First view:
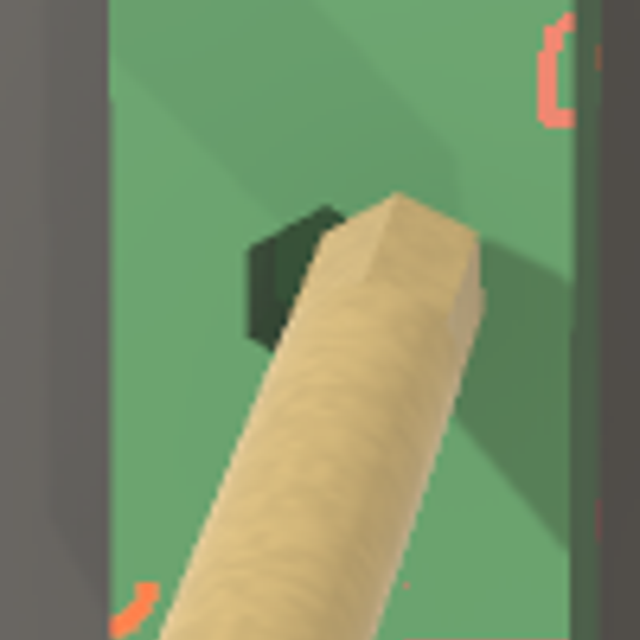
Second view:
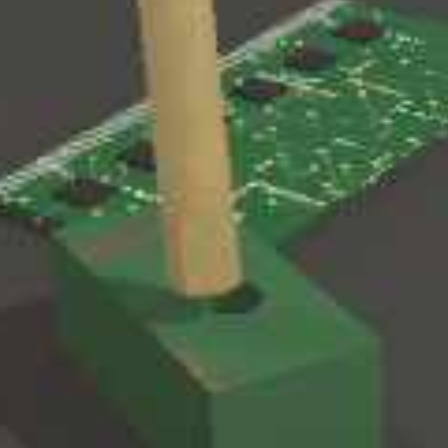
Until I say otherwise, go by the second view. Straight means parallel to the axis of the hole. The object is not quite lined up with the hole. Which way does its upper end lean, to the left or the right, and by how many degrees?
To the left, 4.6°
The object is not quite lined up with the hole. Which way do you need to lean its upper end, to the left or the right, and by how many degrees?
To the right, 4.6°
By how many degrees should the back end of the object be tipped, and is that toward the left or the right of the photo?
4.6°, toward the right.
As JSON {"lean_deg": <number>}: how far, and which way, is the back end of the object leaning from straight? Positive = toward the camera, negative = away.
{"lean_deg": -15.0}
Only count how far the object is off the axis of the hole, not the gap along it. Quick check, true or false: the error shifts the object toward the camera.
True
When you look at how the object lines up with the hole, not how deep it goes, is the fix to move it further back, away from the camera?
Yes
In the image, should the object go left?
No
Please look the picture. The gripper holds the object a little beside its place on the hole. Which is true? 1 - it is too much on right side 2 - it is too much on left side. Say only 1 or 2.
2
